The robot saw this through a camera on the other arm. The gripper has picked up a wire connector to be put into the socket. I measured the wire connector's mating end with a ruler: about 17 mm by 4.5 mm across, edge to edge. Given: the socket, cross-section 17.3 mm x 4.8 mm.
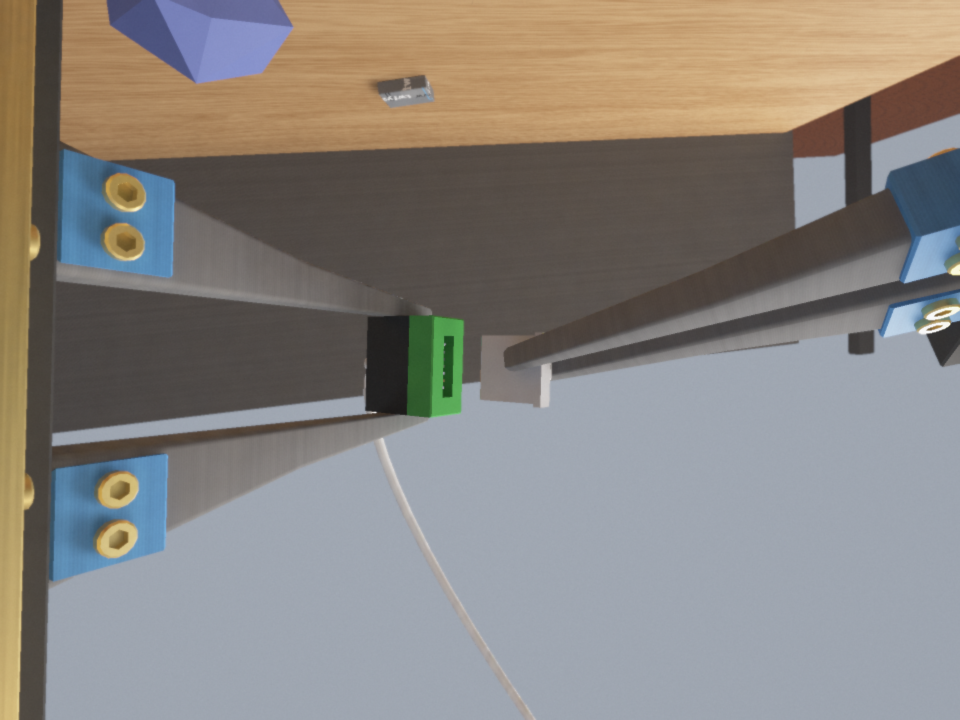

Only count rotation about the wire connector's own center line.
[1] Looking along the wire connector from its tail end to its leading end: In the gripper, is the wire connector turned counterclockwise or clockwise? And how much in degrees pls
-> Counterclockwise, 18°
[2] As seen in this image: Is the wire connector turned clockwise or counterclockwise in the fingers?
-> Counterclockwise
